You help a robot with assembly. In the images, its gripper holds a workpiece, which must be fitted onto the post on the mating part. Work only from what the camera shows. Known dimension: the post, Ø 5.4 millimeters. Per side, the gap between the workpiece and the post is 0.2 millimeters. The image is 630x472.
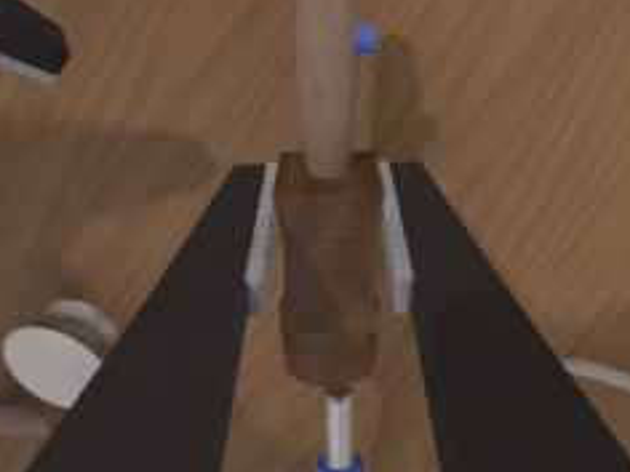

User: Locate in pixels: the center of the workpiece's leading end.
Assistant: (329, 359)
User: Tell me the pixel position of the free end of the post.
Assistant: (338, 390)
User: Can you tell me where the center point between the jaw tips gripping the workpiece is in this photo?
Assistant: (327, 177)
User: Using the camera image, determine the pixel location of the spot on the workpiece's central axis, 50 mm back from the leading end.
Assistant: (326, 84)
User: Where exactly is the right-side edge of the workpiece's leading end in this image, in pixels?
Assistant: (376, 358)
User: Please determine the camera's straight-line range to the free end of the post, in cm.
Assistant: 11.8 cm
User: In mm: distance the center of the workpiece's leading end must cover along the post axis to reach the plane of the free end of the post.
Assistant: 7.8 mm
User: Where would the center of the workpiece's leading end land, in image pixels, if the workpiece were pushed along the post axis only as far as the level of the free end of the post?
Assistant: (330, 390)
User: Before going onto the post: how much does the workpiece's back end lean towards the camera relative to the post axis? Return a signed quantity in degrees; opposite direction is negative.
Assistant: 1
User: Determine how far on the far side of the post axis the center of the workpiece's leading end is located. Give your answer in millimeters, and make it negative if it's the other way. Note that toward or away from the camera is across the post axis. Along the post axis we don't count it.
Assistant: 0.1
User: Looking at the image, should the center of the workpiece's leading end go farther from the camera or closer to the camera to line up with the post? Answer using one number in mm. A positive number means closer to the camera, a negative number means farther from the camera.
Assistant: 0.1
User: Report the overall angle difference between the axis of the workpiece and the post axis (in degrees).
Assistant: 1°
